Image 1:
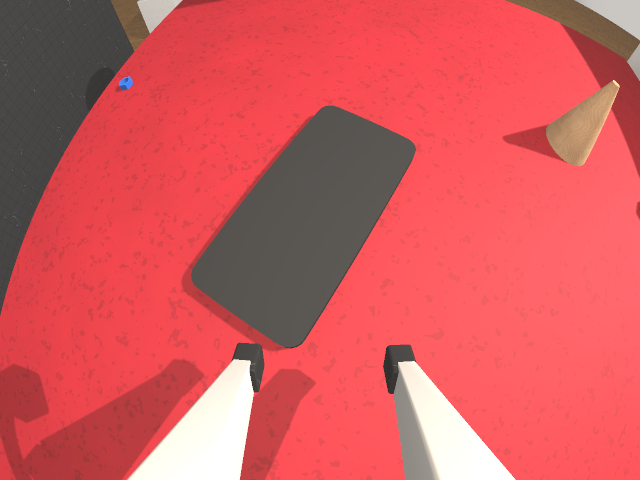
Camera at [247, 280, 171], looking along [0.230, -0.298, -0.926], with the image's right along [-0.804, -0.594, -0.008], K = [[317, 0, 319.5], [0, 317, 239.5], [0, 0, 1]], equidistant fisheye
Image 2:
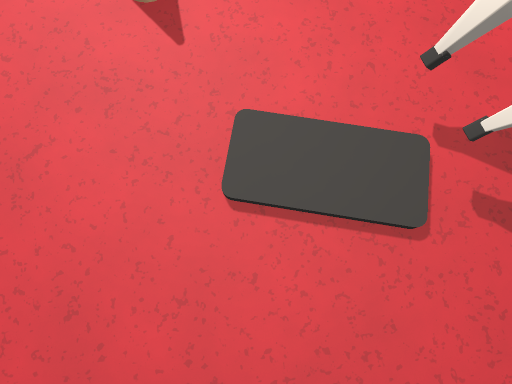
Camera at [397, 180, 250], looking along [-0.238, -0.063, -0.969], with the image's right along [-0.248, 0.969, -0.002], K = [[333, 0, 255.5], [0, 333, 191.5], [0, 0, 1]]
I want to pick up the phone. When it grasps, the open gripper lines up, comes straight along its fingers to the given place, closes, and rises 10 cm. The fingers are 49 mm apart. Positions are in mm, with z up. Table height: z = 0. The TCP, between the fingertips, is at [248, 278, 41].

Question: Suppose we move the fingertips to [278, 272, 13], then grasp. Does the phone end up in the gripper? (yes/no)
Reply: no
